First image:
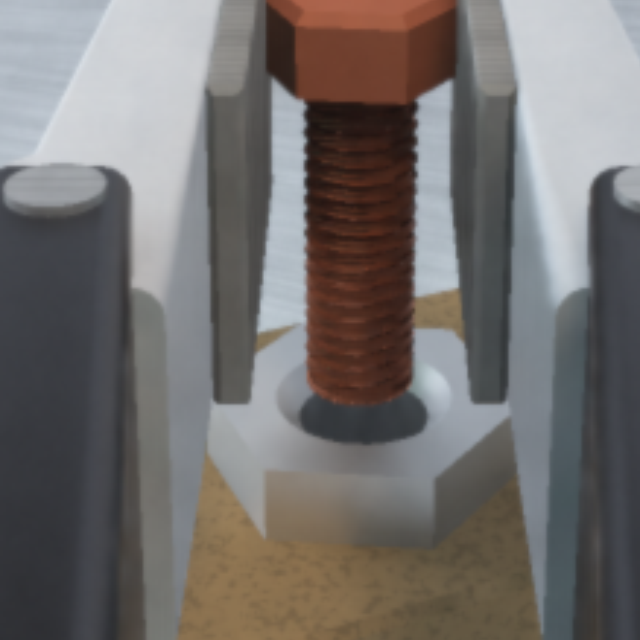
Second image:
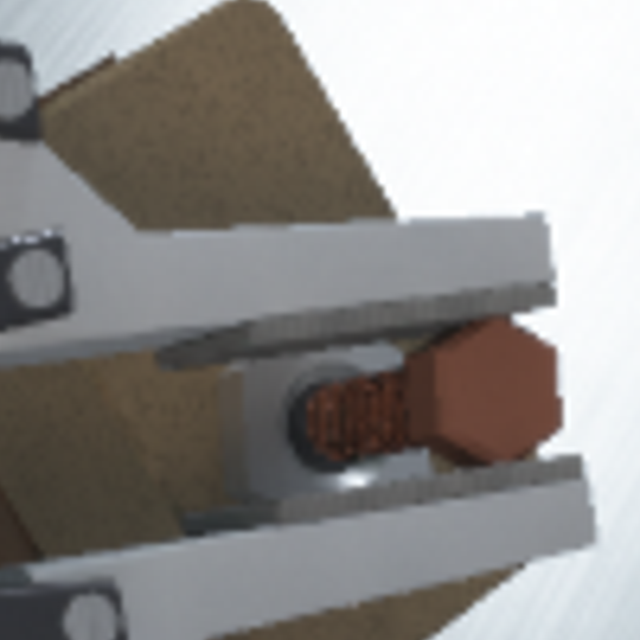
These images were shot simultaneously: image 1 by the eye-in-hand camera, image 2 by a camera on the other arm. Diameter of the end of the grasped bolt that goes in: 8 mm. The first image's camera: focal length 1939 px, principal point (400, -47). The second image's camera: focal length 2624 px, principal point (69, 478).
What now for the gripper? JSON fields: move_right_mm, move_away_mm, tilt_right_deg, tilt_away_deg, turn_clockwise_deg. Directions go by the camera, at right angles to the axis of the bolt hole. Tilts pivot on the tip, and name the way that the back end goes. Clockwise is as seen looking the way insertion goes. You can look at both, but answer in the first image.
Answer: {"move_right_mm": 0.3, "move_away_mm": 0.5, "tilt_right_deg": 0, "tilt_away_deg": 0, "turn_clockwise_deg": 0}
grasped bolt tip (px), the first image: (359, 378)
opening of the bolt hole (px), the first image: (363, 395)
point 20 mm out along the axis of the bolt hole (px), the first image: (364, 143)
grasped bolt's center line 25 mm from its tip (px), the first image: (361, 56)
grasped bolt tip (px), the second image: (340, 422)
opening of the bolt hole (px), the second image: (337, 426)
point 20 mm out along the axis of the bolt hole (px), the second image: (440, 405)
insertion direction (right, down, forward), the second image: [-0.37, 0.08, 0.93]
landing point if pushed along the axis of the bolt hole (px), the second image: (333, 423)
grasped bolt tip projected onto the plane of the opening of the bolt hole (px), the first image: (359, 398)
